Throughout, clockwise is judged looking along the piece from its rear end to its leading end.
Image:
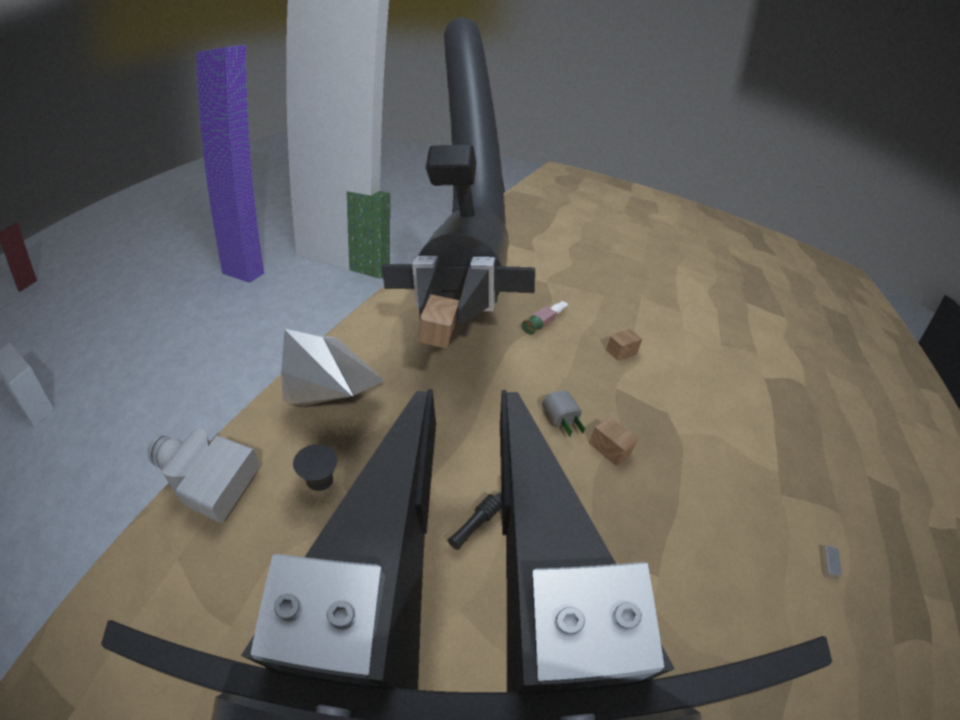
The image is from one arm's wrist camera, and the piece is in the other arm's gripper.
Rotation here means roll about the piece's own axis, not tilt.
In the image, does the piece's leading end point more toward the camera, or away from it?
Toward
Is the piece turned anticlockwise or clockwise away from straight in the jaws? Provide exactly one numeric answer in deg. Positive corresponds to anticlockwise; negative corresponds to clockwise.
12
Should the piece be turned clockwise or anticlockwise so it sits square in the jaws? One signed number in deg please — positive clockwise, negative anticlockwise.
12
